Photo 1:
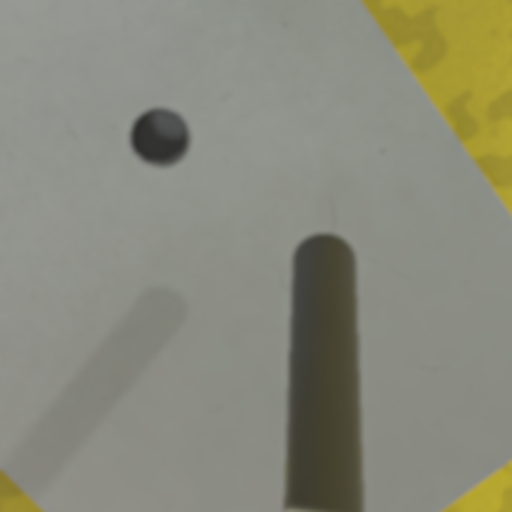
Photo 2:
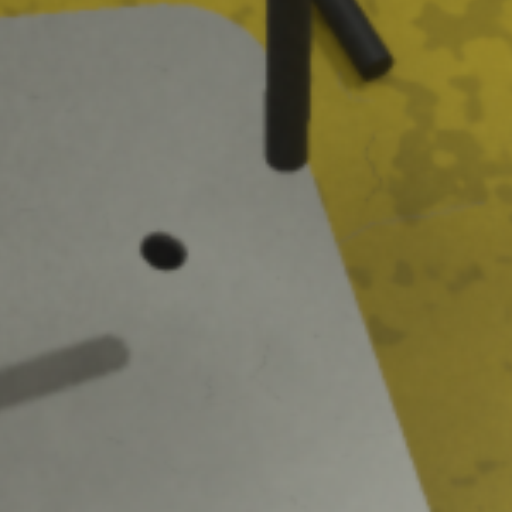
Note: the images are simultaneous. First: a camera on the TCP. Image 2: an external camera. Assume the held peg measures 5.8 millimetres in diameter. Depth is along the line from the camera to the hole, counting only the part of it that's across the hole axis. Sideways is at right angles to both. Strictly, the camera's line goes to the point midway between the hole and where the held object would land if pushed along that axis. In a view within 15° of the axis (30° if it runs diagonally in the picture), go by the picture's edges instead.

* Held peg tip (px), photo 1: [324, 261]
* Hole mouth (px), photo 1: [160, 138]
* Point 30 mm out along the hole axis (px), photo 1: [204, 240]
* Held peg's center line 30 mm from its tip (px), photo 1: [324, 450]
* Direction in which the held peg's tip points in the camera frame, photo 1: [0.00, -0.59, 0.80]
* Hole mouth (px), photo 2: [163, 251]
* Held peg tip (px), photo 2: [286, 154]
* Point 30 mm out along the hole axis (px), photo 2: [214, 121]
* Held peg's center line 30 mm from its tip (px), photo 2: [289, 16]
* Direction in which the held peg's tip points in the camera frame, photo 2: [0.08, 0.55, 0.83]
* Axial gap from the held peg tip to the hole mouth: 32.1 mm
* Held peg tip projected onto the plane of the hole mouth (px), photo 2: [228, 292]
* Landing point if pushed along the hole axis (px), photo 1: [259, 150]
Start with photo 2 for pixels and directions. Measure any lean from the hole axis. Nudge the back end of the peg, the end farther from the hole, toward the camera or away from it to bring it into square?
Away from it
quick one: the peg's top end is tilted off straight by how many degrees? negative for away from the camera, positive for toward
+6°
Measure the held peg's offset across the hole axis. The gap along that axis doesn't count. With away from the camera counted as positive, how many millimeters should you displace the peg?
2.4 mm
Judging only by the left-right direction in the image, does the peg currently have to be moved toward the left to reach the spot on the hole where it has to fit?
Yes
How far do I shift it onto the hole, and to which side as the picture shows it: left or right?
10.3 mm to the left
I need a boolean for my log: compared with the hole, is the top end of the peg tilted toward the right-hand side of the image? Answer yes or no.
no
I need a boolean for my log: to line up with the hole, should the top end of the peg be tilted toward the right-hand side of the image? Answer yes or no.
yes
